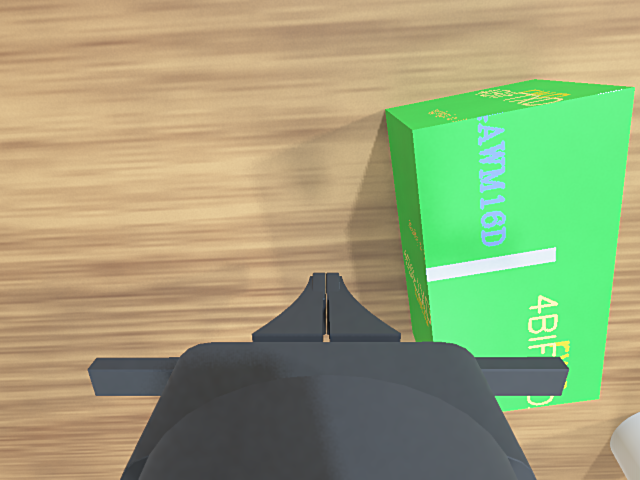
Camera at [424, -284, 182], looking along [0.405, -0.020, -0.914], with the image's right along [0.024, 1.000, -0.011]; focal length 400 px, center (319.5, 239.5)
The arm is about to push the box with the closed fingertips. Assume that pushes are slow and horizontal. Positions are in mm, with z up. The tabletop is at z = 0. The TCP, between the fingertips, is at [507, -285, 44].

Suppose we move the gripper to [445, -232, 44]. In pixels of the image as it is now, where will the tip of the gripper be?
[481, 127]

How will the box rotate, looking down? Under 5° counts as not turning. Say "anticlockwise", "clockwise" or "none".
clockwise
